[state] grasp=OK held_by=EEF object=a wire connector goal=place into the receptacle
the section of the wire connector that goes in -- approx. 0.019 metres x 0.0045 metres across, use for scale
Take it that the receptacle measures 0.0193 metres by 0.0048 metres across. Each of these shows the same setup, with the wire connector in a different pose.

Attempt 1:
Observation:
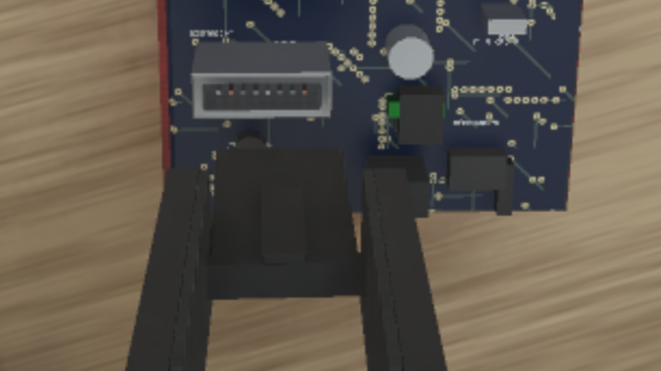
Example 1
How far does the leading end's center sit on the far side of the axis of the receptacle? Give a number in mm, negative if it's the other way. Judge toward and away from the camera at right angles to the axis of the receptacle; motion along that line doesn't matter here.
5.2
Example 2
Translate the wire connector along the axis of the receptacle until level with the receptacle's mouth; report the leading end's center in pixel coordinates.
[278, 125]

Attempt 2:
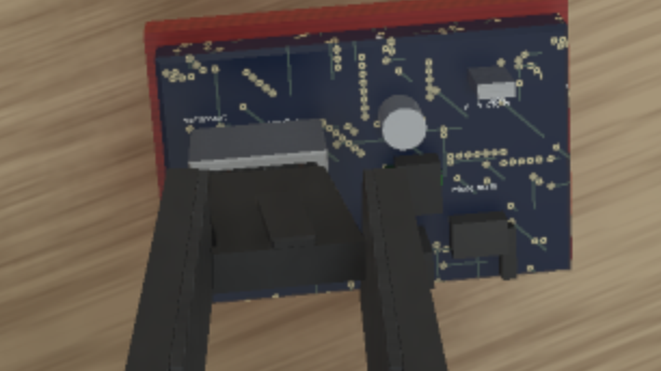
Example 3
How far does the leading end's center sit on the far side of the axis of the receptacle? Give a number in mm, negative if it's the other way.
-4.1
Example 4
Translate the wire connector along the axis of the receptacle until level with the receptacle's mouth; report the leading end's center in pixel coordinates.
[262, 156]

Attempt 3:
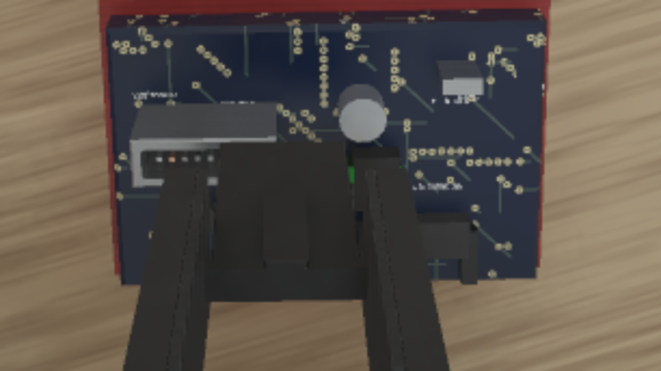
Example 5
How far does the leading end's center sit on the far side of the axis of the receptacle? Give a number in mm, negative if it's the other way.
-3.3
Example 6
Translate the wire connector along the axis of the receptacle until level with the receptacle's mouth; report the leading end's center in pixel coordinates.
[282, 150]

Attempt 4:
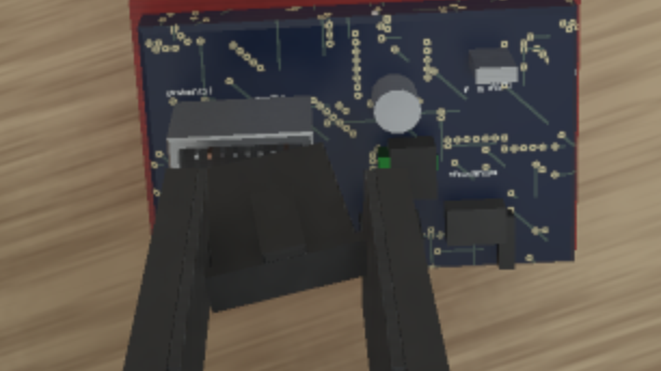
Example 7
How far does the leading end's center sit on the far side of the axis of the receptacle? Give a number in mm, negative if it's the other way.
0.1
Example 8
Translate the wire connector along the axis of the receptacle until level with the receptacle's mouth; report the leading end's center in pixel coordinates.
[265, 161]

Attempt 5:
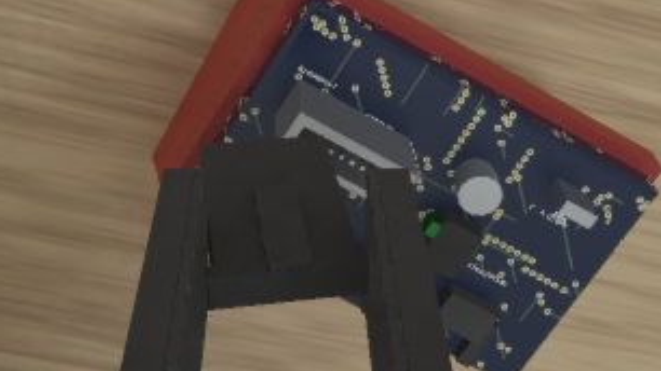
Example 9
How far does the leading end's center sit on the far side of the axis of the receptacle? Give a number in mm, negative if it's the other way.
-7.8
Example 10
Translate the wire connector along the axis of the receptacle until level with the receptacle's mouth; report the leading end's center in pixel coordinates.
[263, 124]

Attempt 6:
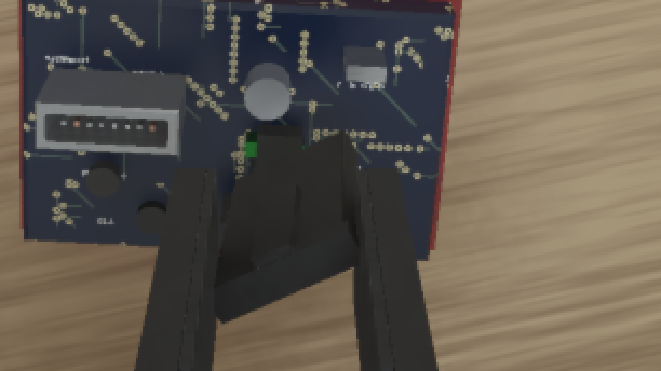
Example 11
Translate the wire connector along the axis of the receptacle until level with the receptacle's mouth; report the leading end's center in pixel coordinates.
[295, 148]

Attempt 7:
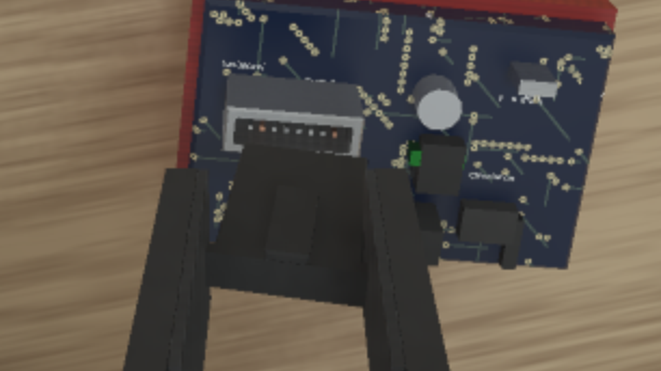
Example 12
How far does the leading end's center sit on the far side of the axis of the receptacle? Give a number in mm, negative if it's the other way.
-1.1
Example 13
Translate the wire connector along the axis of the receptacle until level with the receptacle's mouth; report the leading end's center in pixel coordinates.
[301, 129]

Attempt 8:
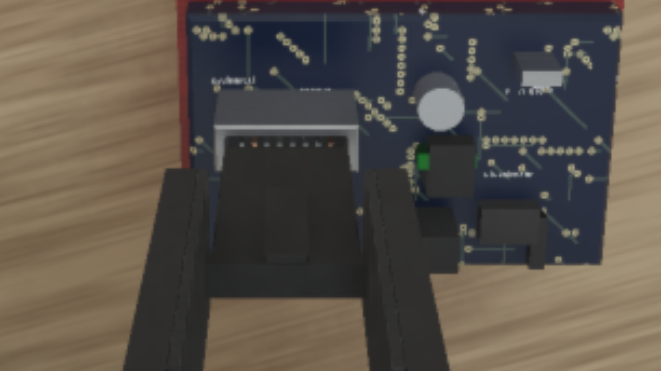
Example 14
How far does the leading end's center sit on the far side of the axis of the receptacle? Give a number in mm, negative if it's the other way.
0.0
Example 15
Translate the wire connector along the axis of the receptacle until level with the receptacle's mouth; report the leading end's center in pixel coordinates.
[286, 150]
